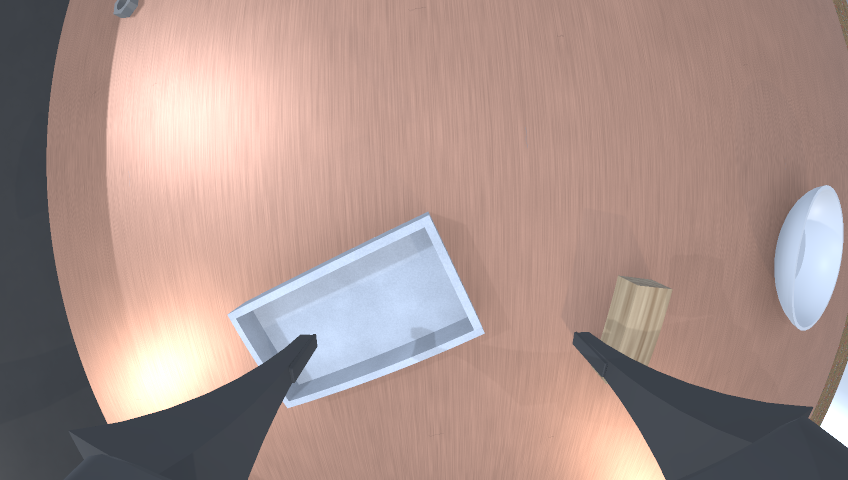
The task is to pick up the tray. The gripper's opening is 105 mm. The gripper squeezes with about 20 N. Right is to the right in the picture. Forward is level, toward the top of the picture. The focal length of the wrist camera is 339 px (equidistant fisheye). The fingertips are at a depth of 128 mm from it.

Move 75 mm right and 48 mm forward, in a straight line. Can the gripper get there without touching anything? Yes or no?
Yes

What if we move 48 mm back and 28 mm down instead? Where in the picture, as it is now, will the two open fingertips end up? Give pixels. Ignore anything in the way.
[342, 397] and [538, 394]

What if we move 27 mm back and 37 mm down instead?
[342, 356] and [538, 354]

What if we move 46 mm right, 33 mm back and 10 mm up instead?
[430, 424] and [651, 397]

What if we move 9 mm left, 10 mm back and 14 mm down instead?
[309, 345] and [539, 345]

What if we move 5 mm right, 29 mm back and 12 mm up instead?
[329, 416] and [582, 408]

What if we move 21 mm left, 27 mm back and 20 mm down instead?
[294, 367] and [508, 371]

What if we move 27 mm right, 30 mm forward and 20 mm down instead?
[387, 258] and [613, 257]
